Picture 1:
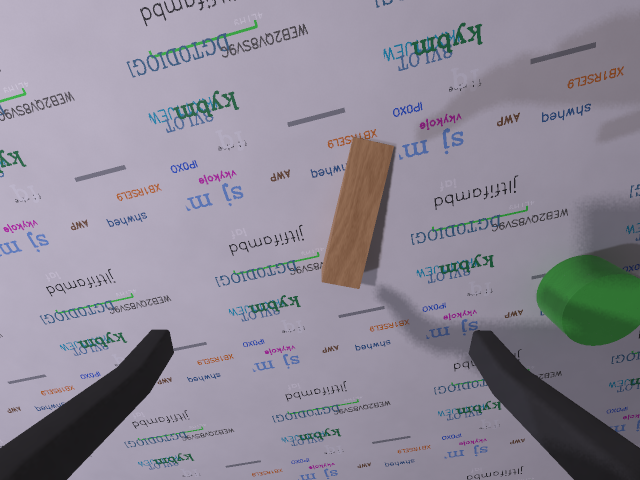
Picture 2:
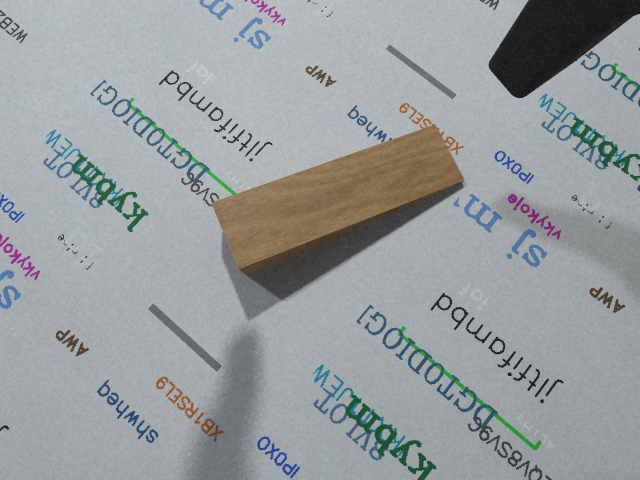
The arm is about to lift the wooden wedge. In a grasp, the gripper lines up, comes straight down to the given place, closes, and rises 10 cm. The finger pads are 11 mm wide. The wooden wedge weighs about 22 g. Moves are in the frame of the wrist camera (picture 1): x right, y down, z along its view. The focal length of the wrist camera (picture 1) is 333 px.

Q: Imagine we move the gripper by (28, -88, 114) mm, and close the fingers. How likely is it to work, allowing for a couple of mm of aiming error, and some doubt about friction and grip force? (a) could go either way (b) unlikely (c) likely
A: a

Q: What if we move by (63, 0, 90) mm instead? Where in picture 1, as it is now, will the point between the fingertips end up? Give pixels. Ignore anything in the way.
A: (425, 296)

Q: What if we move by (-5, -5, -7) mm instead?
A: (306, 333)
